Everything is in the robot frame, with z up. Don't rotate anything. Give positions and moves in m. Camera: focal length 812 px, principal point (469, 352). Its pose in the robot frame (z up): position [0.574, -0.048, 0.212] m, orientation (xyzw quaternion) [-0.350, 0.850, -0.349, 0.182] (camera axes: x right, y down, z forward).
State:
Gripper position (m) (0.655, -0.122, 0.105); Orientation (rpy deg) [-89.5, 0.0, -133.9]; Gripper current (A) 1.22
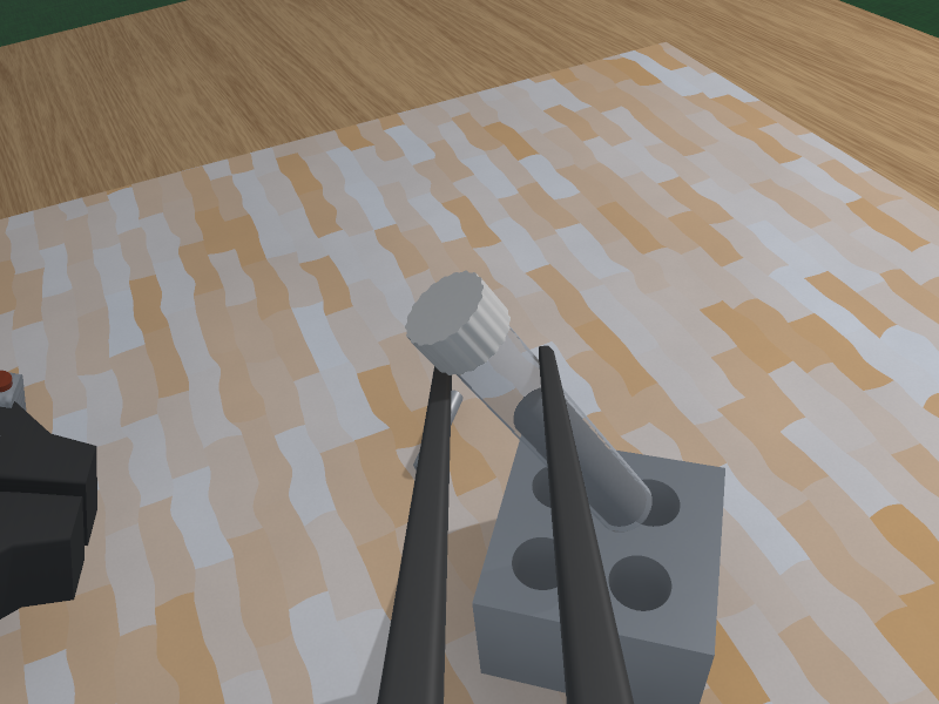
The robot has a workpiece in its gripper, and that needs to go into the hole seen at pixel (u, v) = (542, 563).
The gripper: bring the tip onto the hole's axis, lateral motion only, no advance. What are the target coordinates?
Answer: (0.667, -0.107, 0.105)

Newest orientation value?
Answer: [-89.5, 0.0, -133.9]
